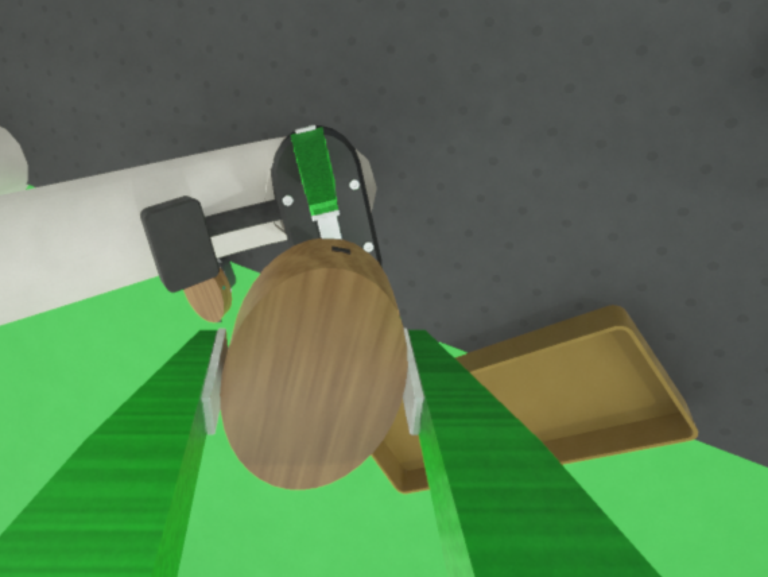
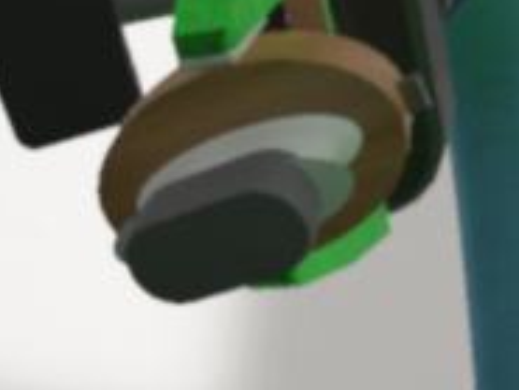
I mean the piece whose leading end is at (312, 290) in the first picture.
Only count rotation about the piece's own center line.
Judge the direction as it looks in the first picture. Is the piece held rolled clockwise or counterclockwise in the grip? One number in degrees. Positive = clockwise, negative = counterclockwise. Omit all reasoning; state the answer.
12

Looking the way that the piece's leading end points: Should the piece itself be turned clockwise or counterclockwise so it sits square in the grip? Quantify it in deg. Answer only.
12° counterclockwise

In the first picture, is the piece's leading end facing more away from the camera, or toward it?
Away
